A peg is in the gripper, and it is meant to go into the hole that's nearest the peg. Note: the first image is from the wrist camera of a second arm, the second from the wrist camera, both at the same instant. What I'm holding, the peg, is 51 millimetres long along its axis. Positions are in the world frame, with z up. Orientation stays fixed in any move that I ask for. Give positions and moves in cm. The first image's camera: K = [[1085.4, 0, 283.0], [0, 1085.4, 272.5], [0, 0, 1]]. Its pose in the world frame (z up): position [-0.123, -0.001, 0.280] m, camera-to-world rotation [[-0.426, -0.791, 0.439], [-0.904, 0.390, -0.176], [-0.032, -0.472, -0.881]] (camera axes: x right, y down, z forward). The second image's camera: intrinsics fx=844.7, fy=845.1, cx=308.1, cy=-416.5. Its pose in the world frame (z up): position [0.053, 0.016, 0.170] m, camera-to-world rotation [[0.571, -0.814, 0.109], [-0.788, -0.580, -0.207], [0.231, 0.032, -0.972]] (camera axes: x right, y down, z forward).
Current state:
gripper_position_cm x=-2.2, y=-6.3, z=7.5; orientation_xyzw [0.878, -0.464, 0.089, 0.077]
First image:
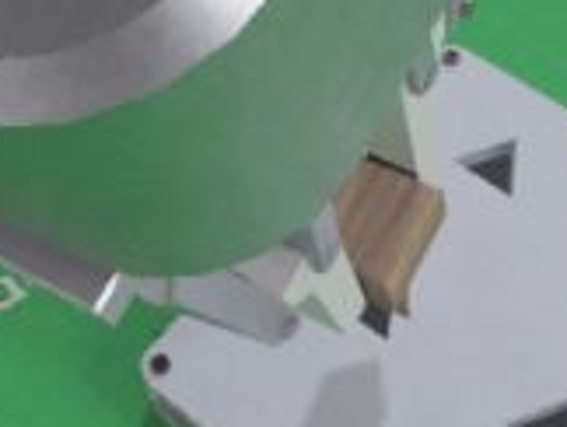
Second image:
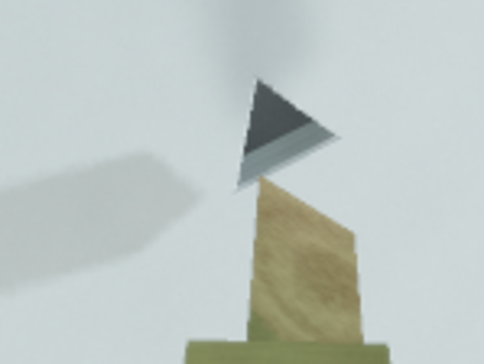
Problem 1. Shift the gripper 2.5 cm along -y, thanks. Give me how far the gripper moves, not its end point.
x=0.0, y=-2.5, z=0.0

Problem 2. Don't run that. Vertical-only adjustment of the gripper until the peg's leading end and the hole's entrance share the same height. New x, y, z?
x=-2.2, y=-6.3, z=6.0
